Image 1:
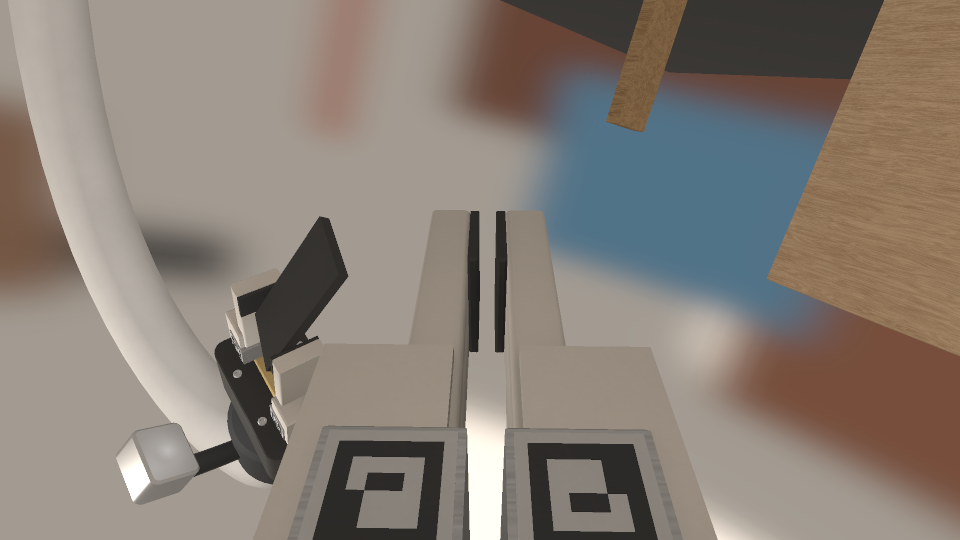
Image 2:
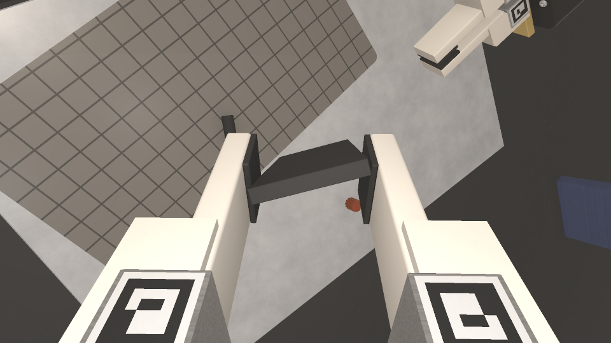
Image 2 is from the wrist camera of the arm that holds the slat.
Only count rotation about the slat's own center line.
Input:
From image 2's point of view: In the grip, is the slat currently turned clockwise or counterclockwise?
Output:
counterclockwise

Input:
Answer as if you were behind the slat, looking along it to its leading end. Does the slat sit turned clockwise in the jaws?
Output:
no
